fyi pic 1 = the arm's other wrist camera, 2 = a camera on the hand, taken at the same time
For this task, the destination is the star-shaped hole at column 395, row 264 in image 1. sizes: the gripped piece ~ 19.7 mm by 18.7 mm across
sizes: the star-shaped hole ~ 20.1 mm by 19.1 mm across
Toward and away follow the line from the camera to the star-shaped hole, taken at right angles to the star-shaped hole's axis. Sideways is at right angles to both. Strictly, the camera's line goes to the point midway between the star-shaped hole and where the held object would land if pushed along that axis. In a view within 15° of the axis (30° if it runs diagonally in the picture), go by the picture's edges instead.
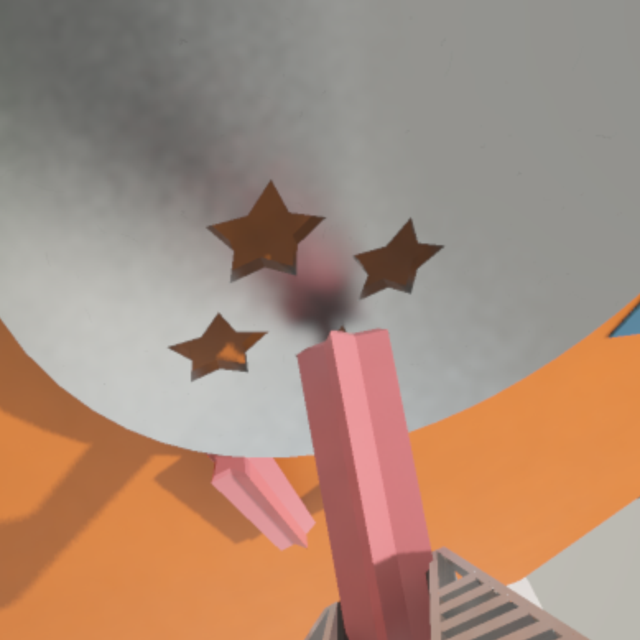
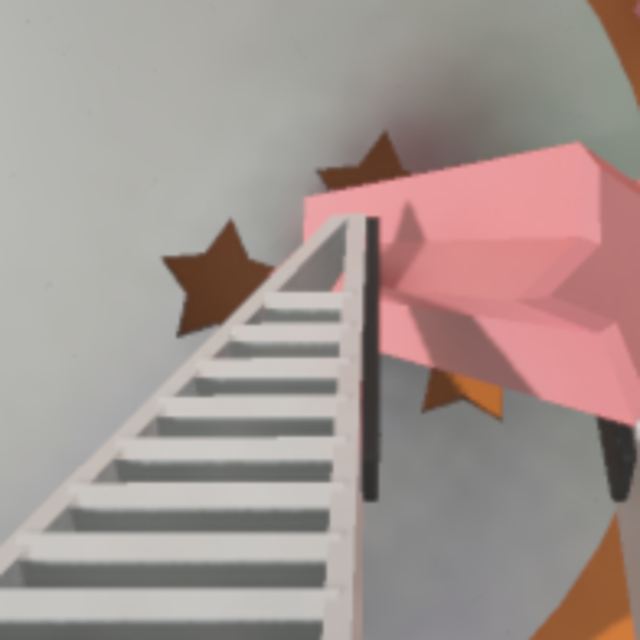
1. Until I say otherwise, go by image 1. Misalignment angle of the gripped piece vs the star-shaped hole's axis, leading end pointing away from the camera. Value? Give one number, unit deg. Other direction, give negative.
-15

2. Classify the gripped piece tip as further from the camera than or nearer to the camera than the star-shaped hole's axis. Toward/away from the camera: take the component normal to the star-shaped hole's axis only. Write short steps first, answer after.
Image 1: leading end at (344, 341), star-shaped hole at (395, 264)
Image 2: leading end at (335, 262), star-shaped hole at (223, 286)
Let g be the gap along the axis, d the offset away from image 1's camera, and s the offset to the right in image 1
s ≈ -16.0 mm
In image 1 it looks 7.4 mm out along the axis: 0.77 g + 0.64 d + 0.06 s = 7.4
In image 2 it looks -11.4 mm out along the axis: 0.28 g - 0.89 d + 0.35 s = -11.4
Solving: g = 4.3 mm, d = 7.9 mm
Final answer: further

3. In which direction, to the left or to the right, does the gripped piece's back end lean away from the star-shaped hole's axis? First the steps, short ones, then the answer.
Leading end at (344, 341)
50 mm back along its center line: (389, 581)
If it were straight, that would be at (447, 561)
The difference has a component of 70.5 px to the left
At about 5.36 px/mm, that's 70.5 / 5.36 = 13.2 mm
Its back end leans asin(13.2 / 50) = 15° that way, so its leading end points to the right
Final answer: left

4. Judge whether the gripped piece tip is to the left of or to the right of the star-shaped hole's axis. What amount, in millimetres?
left, 16.0 mm

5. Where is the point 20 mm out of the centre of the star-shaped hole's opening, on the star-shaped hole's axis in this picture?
(439, 341)

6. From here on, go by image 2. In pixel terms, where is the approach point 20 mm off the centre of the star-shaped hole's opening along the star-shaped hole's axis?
(199, 324)

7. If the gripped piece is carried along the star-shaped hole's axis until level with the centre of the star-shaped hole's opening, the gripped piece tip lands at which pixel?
(336, 255)

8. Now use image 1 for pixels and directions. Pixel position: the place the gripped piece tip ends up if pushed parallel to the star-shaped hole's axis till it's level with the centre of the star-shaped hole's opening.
(337, 326)
